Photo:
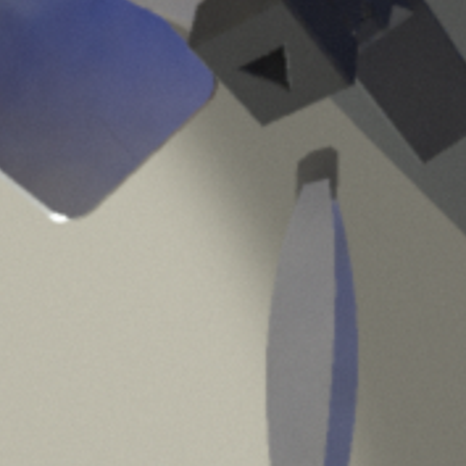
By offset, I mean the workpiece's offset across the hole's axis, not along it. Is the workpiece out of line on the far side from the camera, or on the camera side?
On the far side from the camera, 8 mm.
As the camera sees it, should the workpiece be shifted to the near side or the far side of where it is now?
the near side
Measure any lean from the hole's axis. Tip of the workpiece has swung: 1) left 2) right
1
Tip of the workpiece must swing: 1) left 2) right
2
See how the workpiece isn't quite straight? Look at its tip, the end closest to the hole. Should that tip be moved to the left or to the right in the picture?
Right
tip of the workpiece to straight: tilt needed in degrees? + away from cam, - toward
-5.6°
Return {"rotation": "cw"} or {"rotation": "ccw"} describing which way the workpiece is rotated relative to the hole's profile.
{"rotation": "cw"}
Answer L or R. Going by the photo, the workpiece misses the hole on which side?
R
